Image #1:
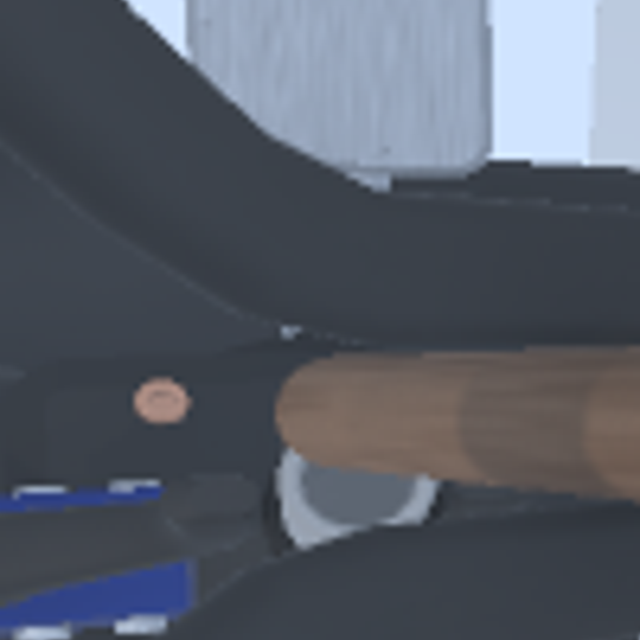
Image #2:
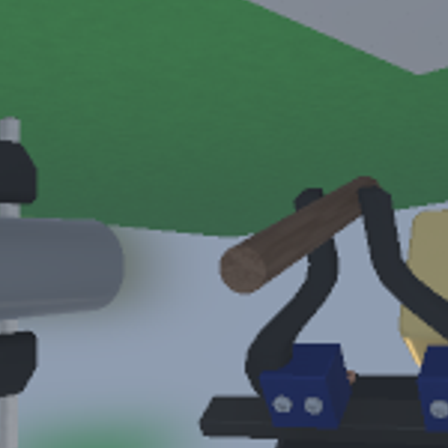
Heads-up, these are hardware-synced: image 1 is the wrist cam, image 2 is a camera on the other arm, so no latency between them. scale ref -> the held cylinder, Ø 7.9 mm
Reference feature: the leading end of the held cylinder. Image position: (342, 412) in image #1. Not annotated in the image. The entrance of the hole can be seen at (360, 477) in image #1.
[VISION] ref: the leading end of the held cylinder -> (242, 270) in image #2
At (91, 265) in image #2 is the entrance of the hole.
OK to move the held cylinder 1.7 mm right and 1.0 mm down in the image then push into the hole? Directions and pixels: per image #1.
No. Tilt the held cylinder's rear end 15° left and 7° up in the image, pivoting on its leading end. Then make that move, and guide it straight in.
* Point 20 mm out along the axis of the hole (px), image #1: (365, 447)
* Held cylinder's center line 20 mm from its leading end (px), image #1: (439, 416)
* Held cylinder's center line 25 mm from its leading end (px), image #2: (299, 234)
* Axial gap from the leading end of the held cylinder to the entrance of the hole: 30.3 mm
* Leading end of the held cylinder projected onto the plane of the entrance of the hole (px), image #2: (98, 277)
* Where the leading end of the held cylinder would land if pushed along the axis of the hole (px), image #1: (338, 465)
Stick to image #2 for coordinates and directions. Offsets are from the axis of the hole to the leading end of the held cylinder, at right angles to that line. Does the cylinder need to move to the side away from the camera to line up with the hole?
Yes
